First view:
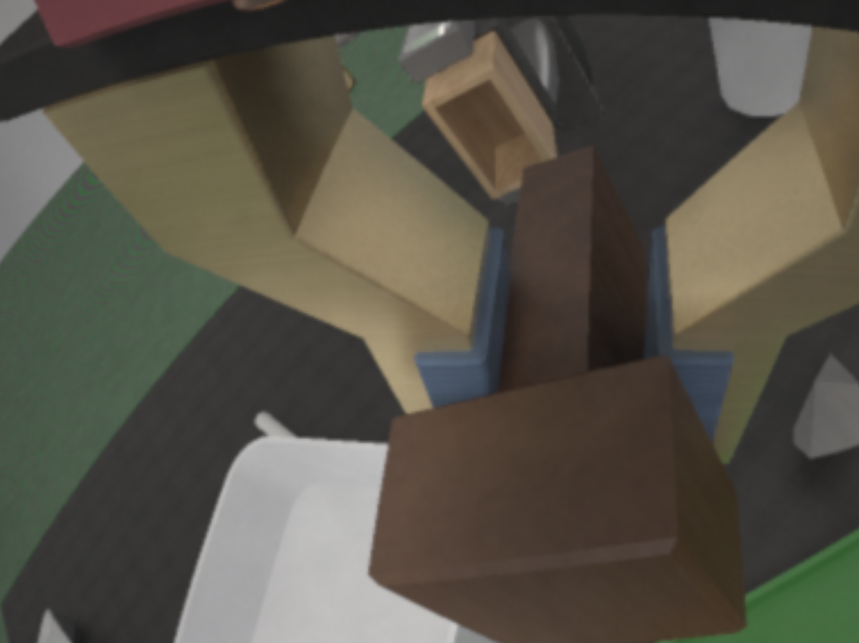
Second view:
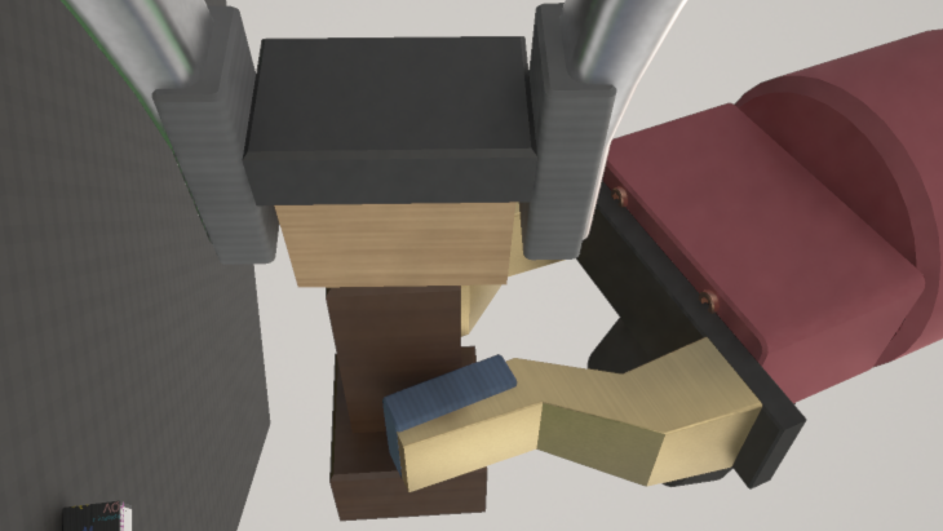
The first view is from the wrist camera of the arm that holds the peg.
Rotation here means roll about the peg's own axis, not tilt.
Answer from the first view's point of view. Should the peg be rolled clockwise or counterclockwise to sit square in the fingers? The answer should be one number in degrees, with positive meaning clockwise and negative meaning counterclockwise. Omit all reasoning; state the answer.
20.8
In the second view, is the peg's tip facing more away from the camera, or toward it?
toward
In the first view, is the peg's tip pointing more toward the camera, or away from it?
away
